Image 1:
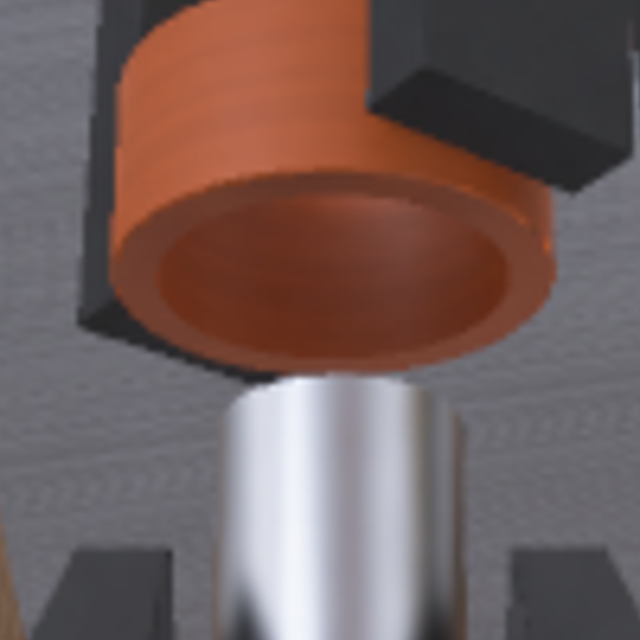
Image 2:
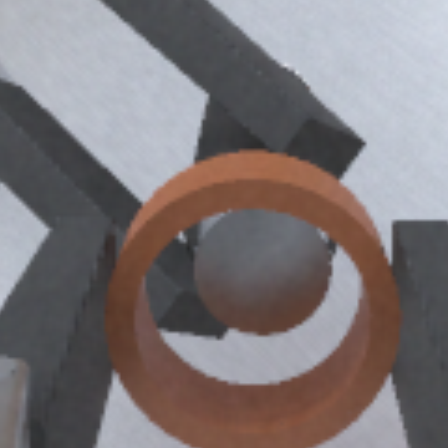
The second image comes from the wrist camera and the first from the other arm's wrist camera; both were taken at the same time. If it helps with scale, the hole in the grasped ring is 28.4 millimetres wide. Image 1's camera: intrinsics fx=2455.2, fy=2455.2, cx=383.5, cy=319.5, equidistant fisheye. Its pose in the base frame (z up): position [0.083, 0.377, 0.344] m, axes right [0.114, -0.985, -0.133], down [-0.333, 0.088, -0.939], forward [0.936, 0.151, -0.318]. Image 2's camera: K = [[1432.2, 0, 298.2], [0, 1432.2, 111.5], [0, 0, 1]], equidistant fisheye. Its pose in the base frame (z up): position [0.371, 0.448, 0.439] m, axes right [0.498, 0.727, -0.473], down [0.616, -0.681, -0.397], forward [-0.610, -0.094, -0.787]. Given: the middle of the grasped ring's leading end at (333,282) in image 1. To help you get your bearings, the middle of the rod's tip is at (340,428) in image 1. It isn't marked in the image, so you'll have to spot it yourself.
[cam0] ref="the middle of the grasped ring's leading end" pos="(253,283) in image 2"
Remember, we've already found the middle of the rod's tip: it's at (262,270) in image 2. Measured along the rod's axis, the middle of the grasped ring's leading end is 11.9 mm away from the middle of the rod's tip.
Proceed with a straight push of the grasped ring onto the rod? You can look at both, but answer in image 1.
Yes. It's lined up and straight, so slide it straight on.
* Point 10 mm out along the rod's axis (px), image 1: (339,315)
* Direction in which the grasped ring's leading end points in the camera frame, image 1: [0.01, 0.89, -0.45]
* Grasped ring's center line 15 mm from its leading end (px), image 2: (252,318)
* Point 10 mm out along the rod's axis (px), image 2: (263,291)
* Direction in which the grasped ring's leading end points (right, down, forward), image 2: [-0.03, -0.16, 0.99]
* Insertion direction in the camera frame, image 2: [-0.03, -0.17, 0.99]
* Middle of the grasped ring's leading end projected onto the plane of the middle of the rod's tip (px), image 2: (253,259)
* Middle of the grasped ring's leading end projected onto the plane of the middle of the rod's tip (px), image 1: (333,417)
